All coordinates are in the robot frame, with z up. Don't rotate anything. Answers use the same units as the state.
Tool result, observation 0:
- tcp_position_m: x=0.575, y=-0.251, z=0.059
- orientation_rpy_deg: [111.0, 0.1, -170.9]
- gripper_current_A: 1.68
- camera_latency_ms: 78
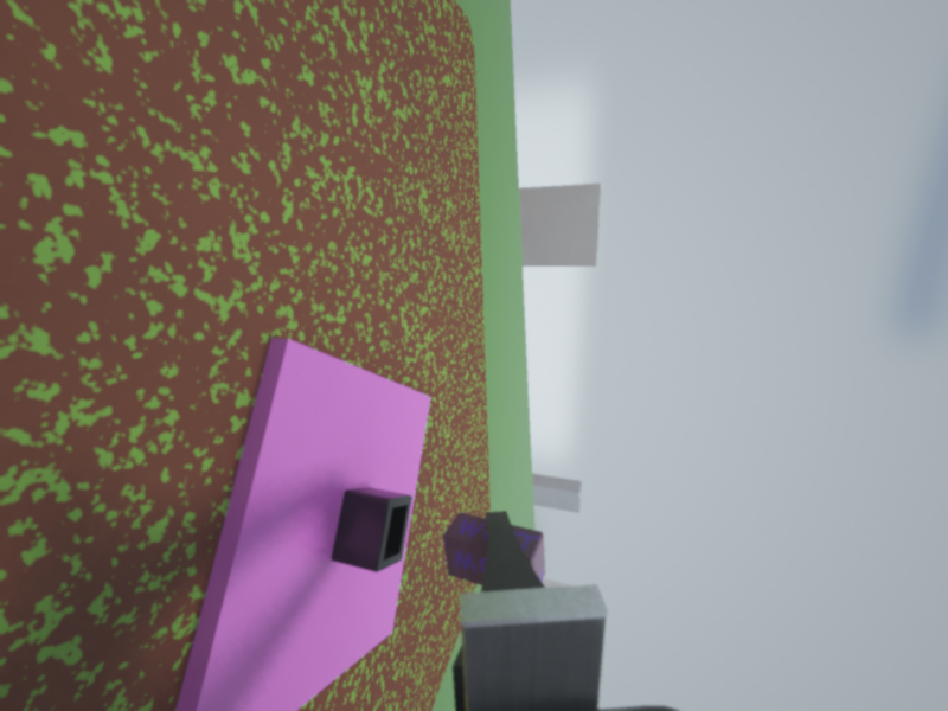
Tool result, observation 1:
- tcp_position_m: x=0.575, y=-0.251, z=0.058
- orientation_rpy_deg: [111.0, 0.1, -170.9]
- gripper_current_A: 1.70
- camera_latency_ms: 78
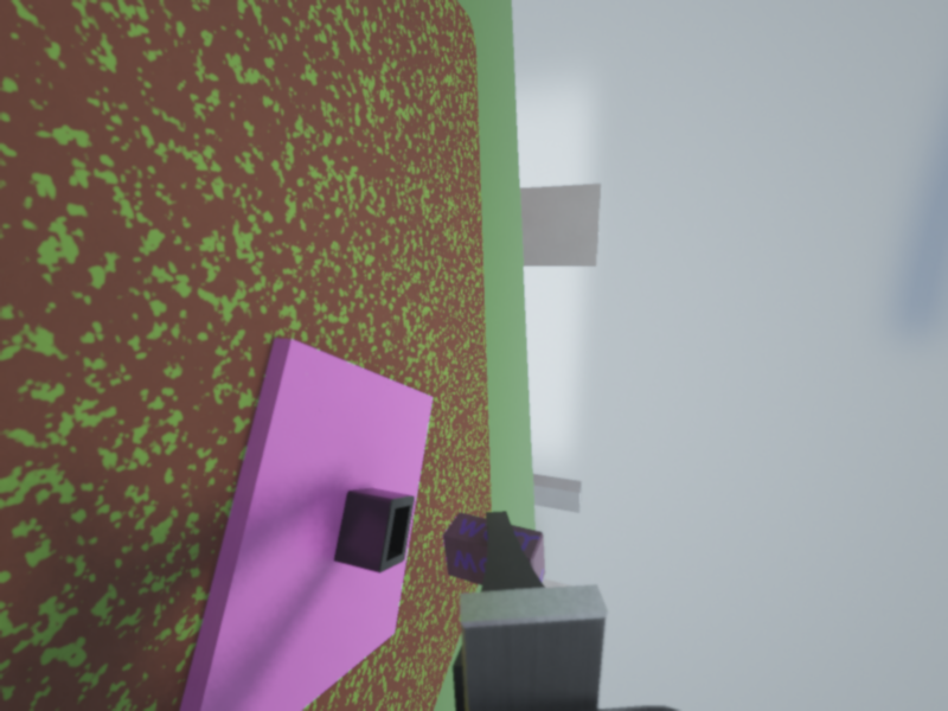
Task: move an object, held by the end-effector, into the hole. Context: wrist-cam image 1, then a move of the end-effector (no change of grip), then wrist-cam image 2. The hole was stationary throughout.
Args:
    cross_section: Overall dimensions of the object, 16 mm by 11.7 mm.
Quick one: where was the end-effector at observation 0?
x=0.575, y=-0.251, z=0.059

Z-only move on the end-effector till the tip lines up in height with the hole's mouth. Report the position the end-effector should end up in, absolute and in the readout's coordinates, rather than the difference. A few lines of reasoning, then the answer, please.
Now at x=0.575, y=-0.251, z=0.058
Move by x=0.000, y=0.000, z=-0.020
x: 0.575 + 0.000 = 0.575
y: -0.251 + 0.000 = -0.251
z: 0.058 - 0.020 = 0.038
Answer: x=0.575, y=-0.251, z=0.038

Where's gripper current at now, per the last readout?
1.70 A

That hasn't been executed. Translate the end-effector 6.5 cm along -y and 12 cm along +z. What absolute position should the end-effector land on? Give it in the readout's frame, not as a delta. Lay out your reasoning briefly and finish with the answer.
Now at x=0.575, y=-0.251, z=0.058
Move by x=0.000, y=-0.065, z=0.120
x: 0.575 + 0.000 = 0.575
y: -0.251 - 0.065 = -0.316
z: 0.058 + 0.120 = 0.178
Answer: x=0.575, y=-0.316, z=0.178
